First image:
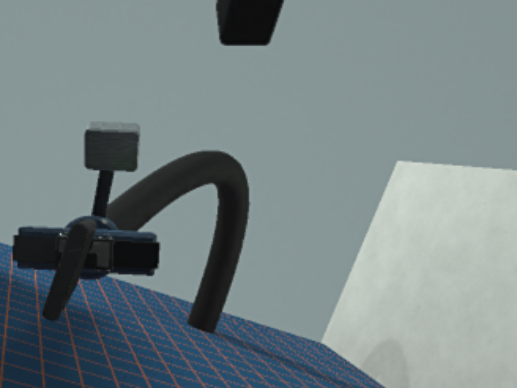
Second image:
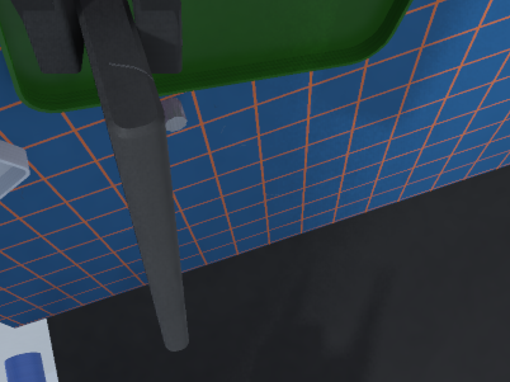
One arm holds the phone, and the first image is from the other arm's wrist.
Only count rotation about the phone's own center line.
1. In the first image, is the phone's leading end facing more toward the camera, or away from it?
Toward
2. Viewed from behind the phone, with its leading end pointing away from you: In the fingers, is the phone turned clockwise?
No
